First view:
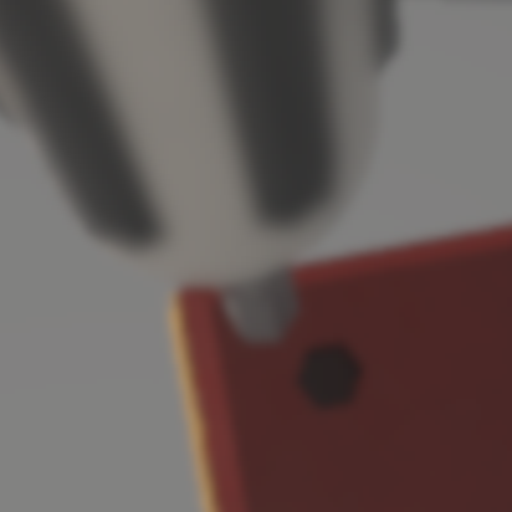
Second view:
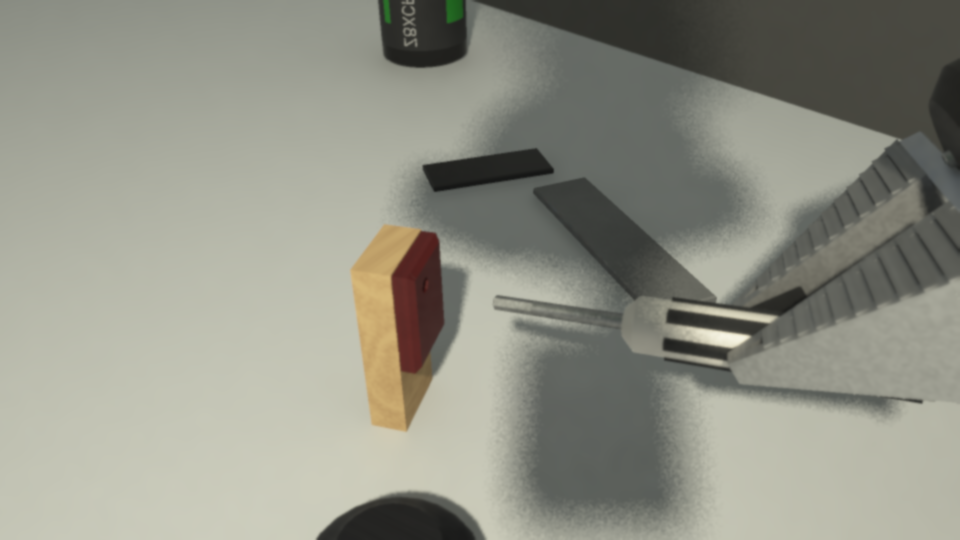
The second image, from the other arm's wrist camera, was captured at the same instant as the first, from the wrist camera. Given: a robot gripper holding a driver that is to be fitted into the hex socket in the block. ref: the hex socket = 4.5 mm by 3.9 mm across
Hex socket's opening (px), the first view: (330, 376)
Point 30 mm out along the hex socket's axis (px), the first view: (383, 299)

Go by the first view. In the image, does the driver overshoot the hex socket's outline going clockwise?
Yes.
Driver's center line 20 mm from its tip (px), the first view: (237, 213)
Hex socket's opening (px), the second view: (425, 285)

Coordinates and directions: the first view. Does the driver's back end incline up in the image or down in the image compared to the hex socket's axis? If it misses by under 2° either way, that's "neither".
Up

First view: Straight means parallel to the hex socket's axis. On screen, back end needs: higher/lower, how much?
Lower, 3.6°
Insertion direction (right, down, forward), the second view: [-0.96, -0.14, 0.24]
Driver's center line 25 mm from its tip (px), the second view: (594, 317)

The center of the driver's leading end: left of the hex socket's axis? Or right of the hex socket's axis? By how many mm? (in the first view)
5.3 mm left

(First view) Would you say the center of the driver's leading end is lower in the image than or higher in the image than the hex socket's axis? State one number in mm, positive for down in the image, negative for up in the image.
-1.0

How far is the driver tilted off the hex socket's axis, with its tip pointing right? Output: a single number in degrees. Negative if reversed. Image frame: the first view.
6.8

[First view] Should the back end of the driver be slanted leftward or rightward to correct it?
It should be slanted rightward.
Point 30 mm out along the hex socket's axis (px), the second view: (539, 302)
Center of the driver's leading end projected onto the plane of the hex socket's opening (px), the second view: (418, 290)
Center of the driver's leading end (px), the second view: (495, 302)
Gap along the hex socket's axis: 20.0 mm
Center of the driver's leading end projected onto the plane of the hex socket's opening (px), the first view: (244, 359)
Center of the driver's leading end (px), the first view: (263, 310)

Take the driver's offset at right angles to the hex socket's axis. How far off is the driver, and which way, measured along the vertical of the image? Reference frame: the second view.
1.5 mm toward the bottom
